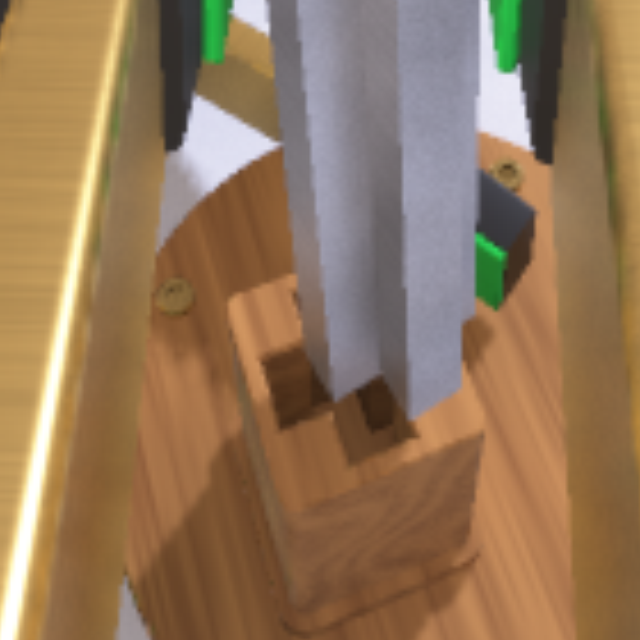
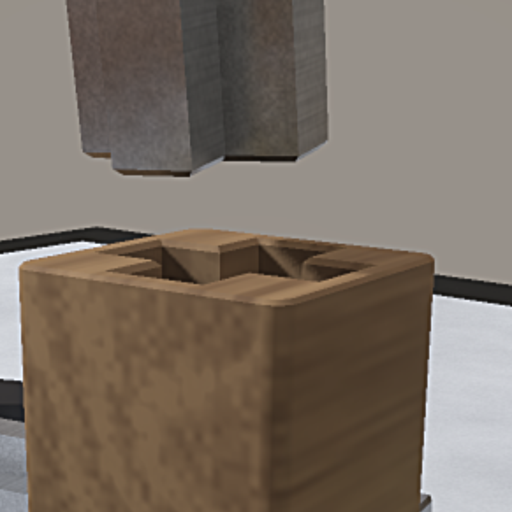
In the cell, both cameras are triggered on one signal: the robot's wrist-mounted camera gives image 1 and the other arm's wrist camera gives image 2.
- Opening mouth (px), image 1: (351, 361)
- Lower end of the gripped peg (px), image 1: (390, 336)
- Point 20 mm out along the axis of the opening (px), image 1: (350, 294)
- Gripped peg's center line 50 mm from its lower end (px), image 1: (379, 85)
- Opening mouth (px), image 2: (232, 258)
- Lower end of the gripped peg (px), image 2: (205, 153)
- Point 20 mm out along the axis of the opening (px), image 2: (235, 29)
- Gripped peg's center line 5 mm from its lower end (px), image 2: (201, 98)
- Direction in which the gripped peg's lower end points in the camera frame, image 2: [0.06, 0.92, 0.40]
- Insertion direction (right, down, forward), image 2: [-0.02, 0.95, 0.31]
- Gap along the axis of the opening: 9.0 mm
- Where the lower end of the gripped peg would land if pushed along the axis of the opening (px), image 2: (204, 250)
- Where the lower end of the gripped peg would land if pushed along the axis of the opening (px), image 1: (389, 365)
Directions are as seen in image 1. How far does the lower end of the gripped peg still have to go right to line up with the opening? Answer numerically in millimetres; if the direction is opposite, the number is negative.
-5.3
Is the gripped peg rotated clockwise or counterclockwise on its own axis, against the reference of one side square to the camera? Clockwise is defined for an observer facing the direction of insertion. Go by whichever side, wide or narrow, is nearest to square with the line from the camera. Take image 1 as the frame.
Counterclockwise
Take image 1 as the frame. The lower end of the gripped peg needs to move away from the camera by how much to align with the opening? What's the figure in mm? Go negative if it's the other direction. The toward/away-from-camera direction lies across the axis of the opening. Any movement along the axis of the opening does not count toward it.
0.4
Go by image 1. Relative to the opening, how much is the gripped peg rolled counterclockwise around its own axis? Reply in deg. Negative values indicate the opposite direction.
10.1
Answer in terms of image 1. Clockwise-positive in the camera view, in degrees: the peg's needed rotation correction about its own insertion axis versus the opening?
10.1°
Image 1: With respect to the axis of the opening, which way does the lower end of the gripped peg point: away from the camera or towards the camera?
Towards
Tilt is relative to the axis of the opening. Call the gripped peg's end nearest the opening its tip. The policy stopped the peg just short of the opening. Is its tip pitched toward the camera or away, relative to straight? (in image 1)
Its tip is pitched toward the camera.
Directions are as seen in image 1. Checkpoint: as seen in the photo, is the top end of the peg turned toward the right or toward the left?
left
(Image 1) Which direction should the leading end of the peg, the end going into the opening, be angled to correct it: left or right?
left
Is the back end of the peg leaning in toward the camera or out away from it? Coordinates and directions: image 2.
toward
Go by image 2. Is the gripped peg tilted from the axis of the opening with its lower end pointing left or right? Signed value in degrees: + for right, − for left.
4.3
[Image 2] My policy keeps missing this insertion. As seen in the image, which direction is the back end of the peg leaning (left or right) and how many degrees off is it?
Left, 4.3 degrees
